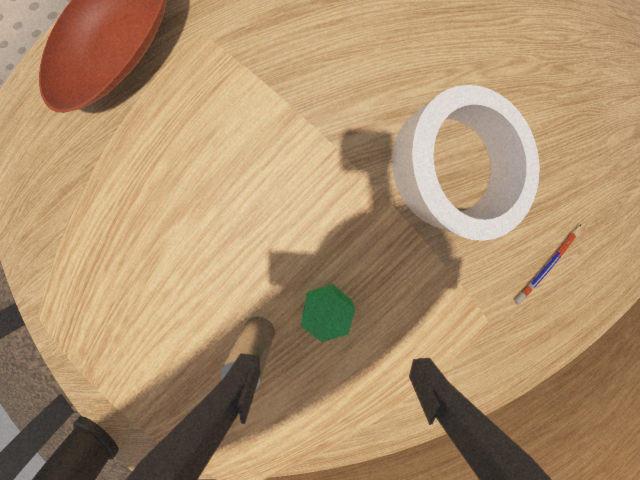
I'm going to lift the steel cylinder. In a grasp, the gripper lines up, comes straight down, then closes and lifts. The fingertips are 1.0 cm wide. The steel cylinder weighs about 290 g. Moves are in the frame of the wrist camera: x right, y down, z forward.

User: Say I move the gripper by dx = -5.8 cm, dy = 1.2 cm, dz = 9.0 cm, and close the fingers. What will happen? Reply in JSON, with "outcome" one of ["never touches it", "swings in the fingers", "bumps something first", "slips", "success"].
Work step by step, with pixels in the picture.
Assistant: Open fingertips: (212, 323) and (295, 331)
Their height above the table: 2.5 cm
Way in: clear.
The fingers overlap it by 4.1 cm from their tips.
They meet a corner or a slope.
That's too steep for friction to hold.
Answer: {"outcome": "slips"}

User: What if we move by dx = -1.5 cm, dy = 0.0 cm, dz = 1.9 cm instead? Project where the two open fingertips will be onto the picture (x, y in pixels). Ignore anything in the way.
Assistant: (238, 346) and (370, 353)

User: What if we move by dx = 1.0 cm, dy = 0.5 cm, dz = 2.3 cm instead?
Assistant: (288, 355) and (414, 356)

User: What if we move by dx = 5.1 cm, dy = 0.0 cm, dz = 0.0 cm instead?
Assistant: (379, 364) and (503, 353)

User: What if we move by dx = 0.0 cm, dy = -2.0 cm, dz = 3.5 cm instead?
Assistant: (271, 302) and (393, 306)

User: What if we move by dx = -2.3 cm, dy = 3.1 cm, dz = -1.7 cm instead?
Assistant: (205, 437) and (359, 450)

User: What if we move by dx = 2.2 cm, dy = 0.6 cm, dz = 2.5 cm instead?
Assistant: (313, 355) and (433, 354)

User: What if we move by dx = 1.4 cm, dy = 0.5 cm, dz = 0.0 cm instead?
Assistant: (292, 376) and (437, 374)

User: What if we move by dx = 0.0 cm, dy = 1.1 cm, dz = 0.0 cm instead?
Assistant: (261, 385) and (408, 388)
